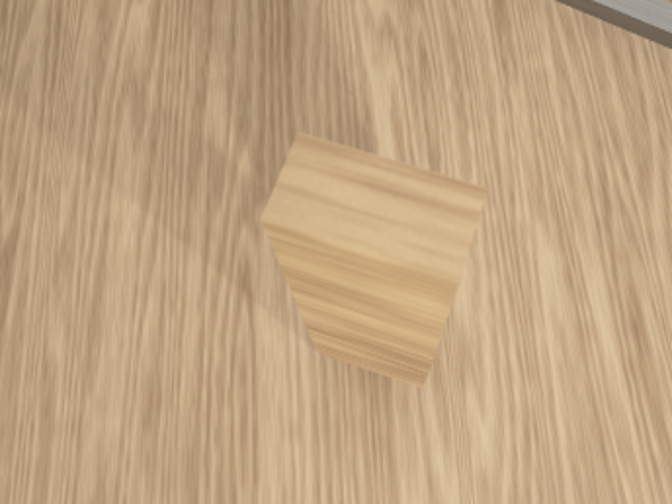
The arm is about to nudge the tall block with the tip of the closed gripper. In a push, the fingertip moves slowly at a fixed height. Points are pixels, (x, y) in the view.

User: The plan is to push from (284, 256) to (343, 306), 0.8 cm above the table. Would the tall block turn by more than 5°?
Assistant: No.
